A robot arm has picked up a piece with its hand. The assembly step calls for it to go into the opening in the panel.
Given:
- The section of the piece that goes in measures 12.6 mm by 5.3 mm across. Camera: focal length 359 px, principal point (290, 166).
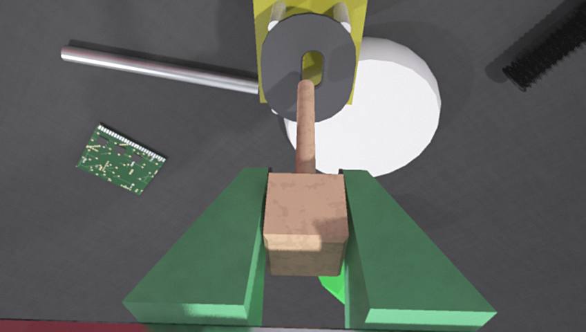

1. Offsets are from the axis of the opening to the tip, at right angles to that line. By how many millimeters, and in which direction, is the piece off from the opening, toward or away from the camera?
3.2 mm away from the camera

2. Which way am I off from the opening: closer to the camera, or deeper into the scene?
Deeper into the scene.

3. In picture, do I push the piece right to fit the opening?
Yes

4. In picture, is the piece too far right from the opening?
No

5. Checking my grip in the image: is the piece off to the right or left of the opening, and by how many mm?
Left, 2.2 mm

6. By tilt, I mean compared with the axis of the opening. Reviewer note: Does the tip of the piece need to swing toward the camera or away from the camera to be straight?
The tip needs to swing 3.2° away from the camera.

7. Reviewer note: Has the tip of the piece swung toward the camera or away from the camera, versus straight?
The tip has swung 3.2° toward the camera.
